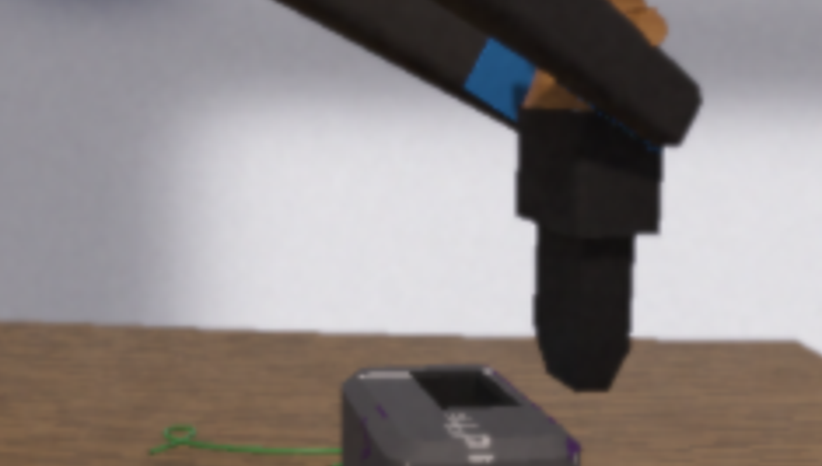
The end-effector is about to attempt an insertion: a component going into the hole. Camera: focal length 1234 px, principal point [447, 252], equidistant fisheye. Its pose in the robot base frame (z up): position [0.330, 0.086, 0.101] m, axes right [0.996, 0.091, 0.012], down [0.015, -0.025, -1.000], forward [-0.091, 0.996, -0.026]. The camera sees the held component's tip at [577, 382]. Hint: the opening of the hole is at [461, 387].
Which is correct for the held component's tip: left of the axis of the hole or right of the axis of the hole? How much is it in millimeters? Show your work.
Tip at [577, 382], hole at [461, 387]
Gap along the axis ≈ 0.2 mm
Pushed straight in, it lands at [577, 383]
Its miss has a component of 115.2 px right
Scale that way ≈ 8.24 px/mm
Offset = 115.2 / 8.24 = 14.0 mm
Answer: Right, 14.0 mm
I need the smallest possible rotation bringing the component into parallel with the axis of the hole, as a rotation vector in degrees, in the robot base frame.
[0, 0, 0]
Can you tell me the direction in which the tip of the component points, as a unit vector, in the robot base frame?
[-0.02, 0.11, -0.99]
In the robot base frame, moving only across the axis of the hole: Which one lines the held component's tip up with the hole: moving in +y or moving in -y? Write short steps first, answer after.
Move right ≈ -14.0 mm, along [1.00, 0.03, -0.02]
Move away from the camera ≈ -4.1 mm, along [-0.03, 0.99, 0.11]
y: -14.0 × 0.03 + -4.1 × 0.99 = -4.5 mm
Answer: -y
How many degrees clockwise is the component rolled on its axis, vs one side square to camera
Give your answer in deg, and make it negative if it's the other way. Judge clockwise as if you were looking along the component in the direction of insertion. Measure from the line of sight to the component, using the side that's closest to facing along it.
-22
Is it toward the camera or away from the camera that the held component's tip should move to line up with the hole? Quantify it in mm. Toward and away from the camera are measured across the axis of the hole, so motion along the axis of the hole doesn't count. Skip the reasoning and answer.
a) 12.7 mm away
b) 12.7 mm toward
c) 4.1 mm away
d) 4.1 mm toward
d
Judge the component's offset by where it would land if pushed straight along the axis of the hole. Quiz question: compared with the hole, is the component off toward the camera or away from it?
Away from it
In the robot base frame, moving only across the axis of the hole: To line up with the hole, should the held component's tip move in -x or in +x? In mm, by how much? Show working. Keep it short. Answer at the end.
Move right ≈ -14.0 mm, along [1.00, 0.03, -0.02]
Move away from the camera ≈ -4.1 mm, along [-0.03, 0.99, 0.11]
x: -14.0 × 1.0 + -4.1 × -0.03 = -13.9 mm
Answer: -x, 13.9 mm
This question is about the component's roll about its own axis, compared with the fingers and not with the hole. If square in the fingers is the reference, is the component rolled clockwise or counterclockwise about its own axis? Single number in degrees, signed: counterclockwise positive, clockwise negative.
-9
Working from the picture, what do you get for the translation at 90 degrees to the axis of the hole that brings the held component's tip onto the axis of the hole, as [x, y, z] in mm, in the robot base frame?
[-13.9, -4.5, -0.2]
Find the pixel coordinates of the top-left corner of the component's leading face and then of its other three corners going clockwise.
[546, 374], [578, 372], [608, 391], [575, 393]
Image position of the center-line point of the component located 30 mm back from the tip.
[587, 137]
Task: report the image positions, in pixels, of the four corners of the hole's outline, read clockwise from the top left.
[414, 372], [475, 370], [514, 404], [446, 407]
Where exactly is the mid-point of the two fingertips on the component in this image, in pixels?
[620, 123]
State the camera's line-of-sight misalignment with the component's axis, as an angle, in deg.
76°
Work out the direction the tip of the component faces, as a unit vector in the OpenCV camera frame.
[-0.03, 0.99, 0.14]
